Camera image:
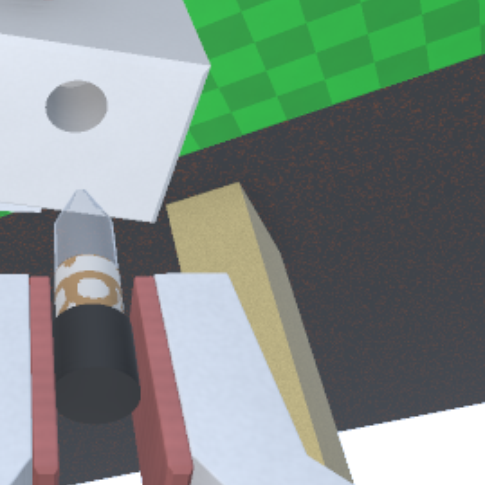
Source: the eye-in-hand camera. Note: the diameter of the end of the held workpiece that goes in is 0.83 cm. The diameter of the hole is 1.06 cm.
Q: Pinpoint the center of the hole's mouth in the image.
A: (76, 107)

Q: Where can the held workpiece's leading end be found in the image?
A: (80, 194)

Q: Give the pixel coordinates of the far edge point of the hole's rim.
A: (79, 132)

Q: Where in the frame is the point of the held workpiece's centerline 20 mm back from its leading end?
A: (88, 295)

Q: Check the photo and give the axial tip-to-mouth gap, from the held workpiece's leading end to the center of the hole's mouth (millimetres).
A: 21.9

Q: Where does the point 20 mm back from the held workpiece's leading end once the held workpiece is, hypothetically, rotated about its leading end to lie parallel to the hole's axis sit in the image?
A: (92, 295)

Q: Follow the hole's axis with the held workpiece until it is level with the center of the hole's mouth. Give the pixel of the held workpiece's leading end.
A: (71, 113)

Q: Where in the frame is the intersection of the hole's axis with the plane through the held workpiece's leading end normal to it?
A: (86, 187)

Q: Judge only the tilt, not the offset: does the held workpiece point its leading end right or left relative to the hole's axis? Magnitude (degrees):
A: 1 degree right

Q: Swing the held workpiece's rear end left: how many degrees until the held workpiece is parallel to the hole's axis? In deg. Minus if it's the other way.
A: -1

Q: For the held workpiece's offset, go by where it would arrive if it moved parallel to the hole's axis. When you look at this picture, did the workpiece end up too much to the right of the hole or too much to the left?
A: left

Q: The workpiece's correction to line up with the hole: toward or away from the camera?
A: Toward

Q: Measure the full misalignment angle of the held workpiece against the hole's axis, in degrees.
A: 1
